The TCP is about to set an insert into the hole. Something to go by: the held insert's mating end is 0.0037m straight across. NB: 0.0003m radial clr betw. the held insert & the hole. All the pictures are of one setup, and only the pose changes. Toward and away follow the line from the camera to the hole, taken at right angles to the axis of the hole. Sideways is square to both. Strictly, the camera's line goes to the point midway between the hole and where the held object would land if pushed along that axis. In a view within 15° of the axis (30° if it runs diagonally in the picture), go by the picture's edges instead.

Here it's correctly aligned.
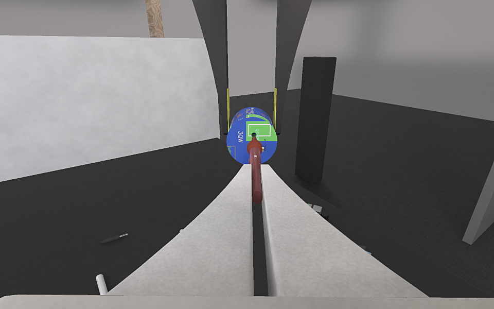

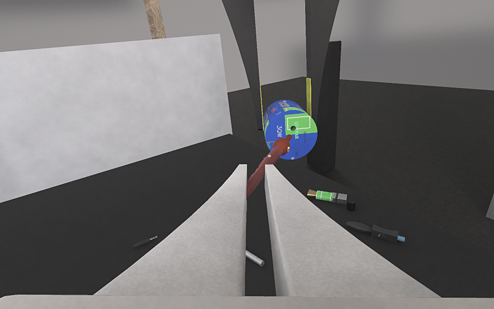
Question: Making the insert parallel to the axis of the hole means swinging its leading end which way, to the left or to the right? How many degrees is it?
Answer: 20° left

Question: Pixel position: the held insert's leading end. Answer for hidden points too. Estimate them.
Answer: (289, 136)

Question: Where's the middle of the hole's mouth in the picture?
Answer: (293, 128)

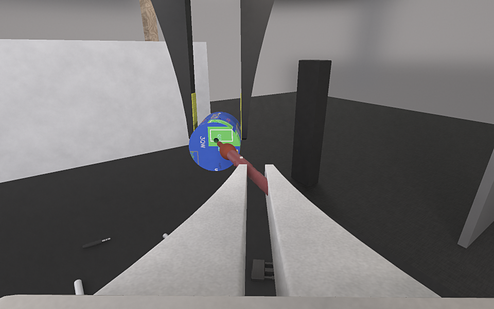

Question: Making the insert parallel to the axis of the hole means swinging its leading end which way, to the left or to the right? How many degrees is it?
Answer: 19° right

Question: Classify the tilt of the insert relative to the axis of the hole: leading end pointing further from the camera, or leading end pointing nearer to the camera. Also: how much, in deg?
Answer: 11° further

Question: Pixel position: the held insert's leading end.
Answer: (219, 143)

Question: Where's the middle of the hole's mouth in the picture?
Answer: (216, 140)

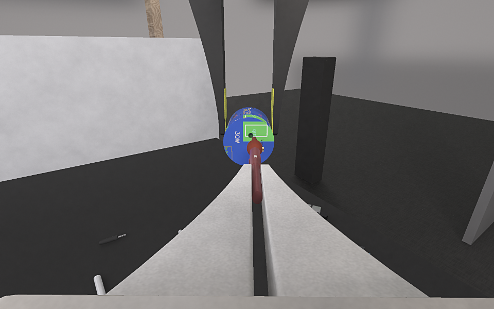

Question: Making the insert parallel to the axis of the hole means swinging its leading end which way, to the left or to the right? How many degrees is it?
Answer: 0°

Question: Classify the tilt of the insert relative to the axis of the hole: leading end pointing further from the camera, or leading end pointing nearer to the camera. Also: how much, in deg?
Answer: 0°

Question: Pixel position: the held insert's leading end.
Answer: (254, 138)

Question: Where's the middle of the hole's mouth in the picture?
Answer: (250, 135)

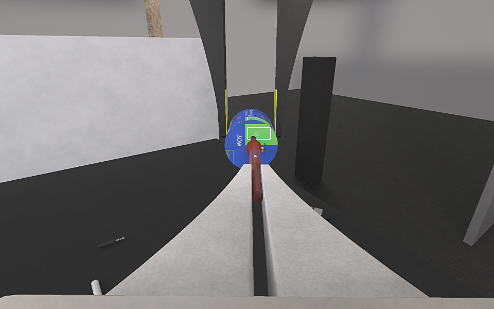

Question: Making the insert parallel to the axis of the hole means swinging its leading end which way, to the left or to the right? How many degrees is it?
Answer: 0°

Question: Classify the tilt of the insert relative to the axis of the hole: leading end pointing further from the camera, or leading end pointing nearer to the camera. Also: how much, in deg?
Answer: 0°

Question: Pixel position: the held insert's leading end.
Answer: (253, 138)

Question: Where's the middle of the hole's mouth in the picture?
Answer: (253, 138)
